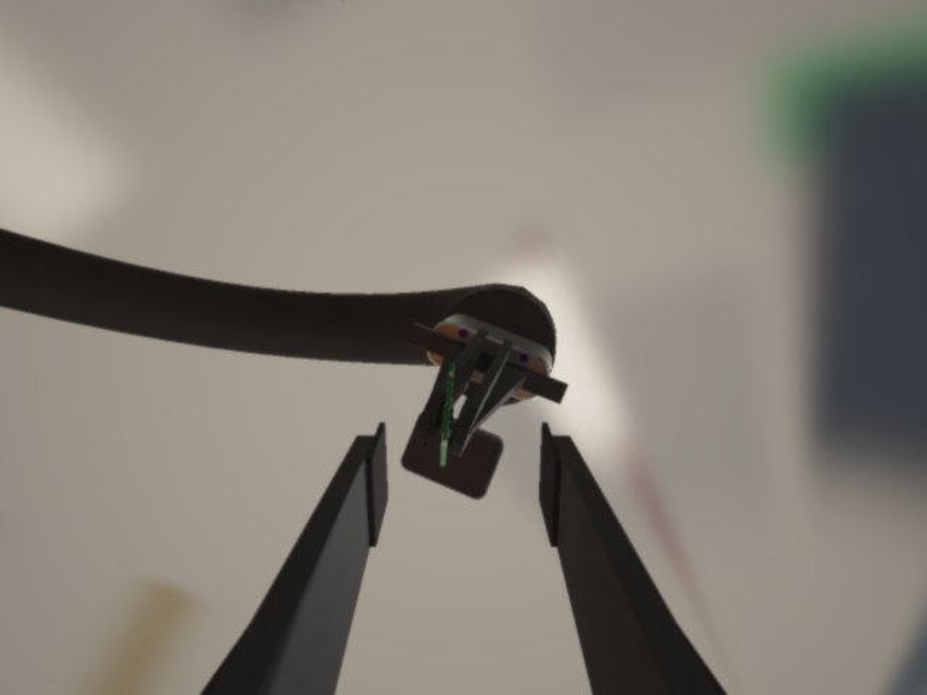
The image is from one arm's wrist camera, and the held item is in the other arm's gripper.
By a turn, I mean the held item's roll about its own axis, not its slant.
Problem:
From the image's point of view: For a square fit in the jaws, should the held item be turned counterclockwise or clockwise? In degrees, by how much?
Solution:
Clockwise, 17 degrees
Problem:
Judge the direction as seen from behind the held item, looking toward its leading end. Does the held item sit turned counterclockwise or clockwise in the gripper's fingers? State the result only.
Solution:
Clockwise
